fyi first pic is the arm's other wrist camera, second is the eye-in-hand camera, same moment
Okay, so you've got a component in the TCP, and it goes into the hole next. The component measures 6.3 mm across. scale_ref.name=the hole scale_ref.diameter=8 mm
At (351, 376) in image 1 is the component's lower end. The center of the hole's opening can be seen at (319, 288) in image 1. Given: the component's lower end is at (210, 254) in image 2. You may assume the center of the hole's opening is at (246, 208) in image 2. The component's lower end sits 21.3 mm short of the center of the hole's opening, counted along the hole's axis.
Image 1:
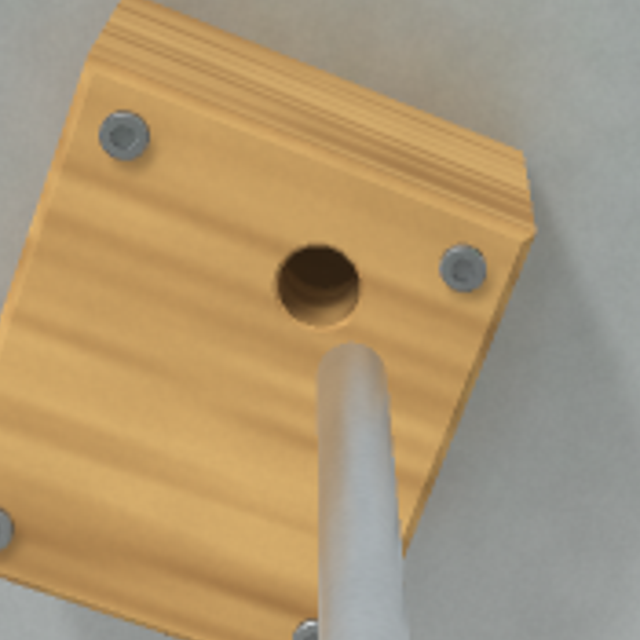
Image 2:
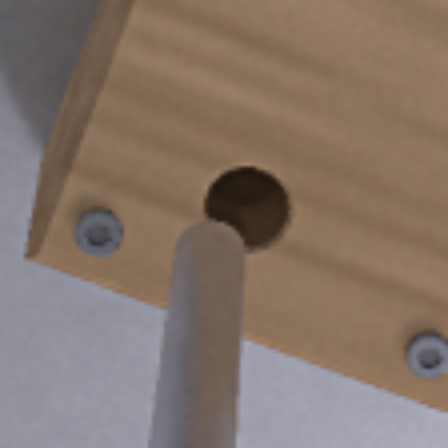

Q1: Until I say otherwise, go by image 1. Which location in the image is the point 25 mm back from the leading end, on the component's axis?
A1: (356, 468)
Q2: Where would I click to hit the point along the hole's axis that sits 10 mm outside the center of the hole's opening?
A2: (315, 316)
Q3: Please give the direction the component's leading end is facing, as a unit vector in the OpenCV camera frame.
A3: [-0.15, -0.42, 0.89]
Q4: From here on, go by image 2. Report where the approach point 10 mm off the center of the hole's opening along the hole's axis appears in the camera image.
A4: (249, 240)
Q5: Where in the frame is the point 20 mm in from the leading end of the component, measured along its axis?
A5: (203, 330)
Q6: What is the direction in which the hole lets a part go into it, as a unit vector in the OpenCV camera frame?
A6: [-0.11, -0.42, 0.90]
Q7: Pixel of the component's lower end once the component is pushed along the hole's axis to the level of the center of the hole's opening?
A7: (208, 185)
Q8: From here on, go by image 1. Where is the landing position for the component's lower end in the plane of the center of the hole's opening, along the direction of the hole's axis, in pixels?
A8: (357, 310)
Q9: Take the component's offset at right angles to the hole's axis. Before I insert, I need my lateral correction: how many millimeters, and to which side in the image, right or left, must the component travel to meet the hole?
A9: 3.8 mm, left
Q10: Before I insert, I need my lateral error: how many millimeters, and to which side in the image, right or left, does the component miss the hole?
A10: 3.8 mm, right
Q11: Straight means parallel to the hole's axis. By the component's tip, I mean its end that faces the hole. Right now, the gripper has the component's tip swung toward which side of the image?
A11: Left
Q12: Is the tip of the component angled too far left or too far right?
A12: Too far left
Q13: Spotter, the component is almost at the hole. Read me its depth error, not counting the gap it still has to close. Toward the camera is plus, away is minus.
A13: -1.8 mm
